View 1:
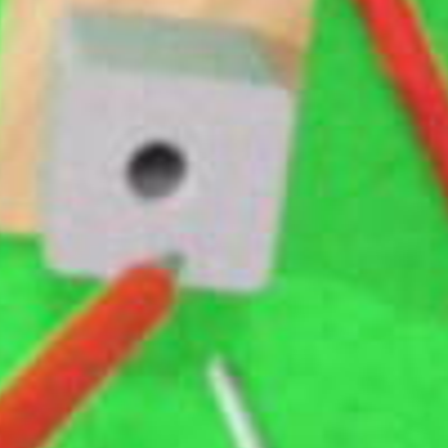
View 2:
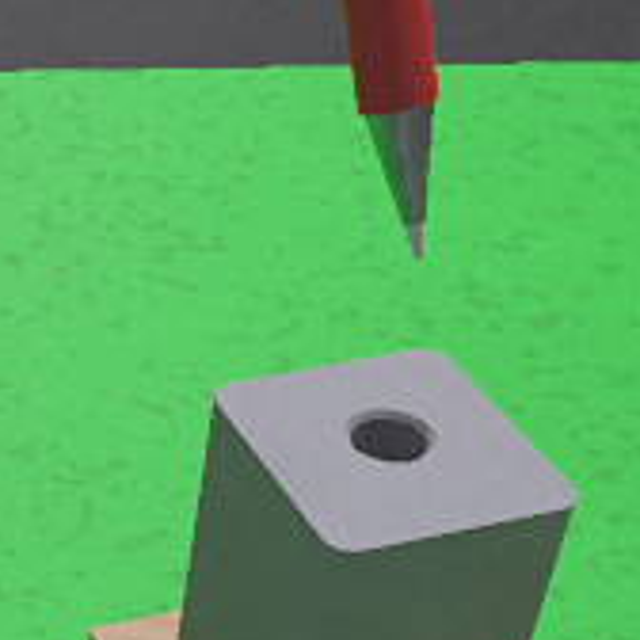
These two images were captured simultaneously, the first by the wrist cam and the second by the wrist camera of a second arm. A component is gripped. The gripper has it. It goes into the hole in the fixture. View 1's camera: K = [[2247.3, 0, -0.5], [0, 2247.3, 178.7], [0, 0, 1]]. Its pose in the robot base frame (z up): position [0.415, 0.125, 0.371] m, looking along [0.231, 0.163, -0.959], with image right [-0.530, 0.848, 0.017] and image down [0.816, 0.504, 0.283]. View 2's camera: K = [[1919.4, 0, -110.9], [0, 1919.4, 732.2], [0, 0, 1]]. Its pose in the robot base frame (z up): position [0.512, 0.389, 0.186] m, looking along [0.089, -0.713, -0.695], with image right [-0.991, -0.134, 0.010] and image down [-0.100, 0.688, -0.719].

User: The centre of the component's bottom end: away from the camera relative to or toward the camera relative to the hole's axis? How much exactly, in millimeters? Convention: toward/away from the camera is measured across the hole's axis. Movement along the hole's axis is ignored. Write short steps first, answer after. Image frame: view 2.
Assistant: View 2: leading end at (418, 259), hole at (390, 435)
View 1: leading end at (186, 247), hole at (159, 174)
Let g be the gap along the axis, d the offset away from view 2's camera, and s the offset to the right in view 2
s ≈ -1.2 mm
In view 2 it looks 18.6 mm out along the axis: 0.83 g + 0.56 d = 18.6
In view 1 it looks 10.7 mm out along the axis: 0.29 g - 0.82 d - 0.49 s = 10.7
Solving: g = 24.8 mm, d = -3.6 mm
Answer: Toward, 3.6 mm
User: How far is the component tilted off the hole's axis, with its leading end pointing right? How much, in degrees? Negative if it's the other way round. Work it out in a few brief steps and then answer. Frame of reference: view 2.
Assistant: Leading end at (418, 259)
20 mm back along its center line: (393, 66)
If it were straight, that would be at (459, 80)
The difference has a component of 68.9 px left
At about 10.14 px/mm, that's 68.9 / 10.14 = 6.8 mm
Its back end leans asin(6.8 / 20) = 20° that way, so its leading end points right
Answer: 20
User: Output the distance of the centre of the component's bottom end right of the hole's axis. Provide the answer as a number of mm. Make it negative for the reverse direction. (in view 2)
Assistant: -1.2
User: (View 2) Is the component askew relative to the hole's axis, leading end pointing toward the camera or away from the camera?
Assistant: Toward
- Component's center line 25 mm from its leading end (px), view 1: (119, 317)
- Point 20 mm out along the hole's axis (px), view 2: (425, 284)
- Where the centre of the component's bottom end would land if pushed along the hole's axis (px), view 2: (375, 450)
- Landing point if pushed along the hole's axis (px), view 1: (170, 195)
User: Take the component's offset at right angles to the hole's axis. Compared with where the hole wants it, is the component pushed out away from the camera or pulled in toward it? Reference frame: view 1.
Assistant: Pushed out
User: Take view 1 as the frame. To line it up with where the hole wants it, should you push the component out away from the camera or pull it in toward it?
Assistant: Pull in
